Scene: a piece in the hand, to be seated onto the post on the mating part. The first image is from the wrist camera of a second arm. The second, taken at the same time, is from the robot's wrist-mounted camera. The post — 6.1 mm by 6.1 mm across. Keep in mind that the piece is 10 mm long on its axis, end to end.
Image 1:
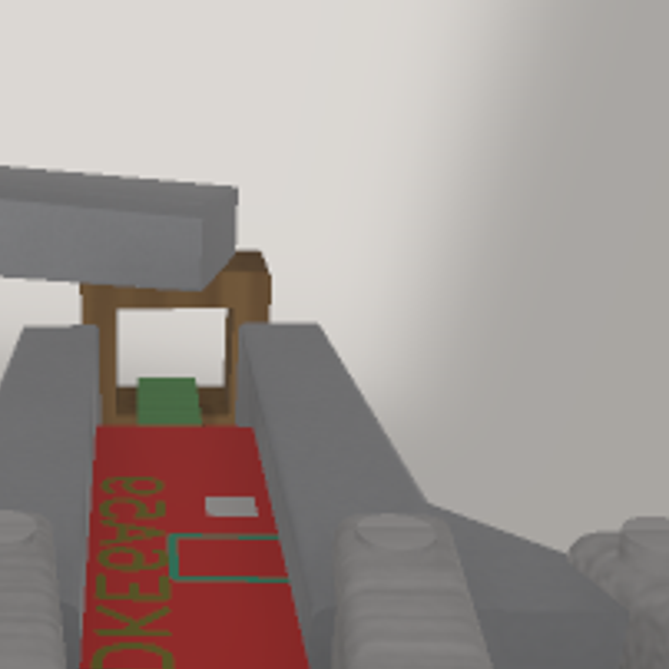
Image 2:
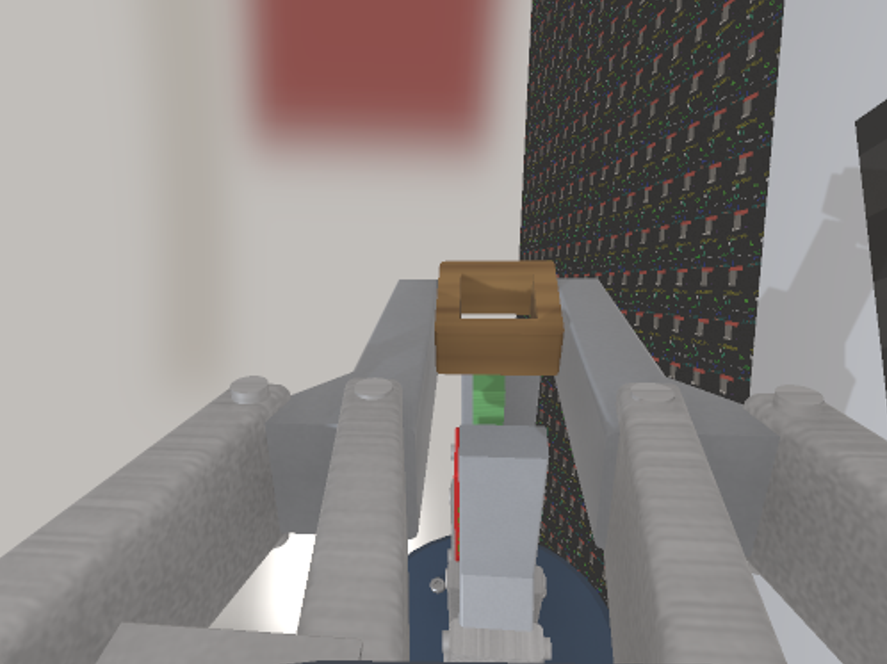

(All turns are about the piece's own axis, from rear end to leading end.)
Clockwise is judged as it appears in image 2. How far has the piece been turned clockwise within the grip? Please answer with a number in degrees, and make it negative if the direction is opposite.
0
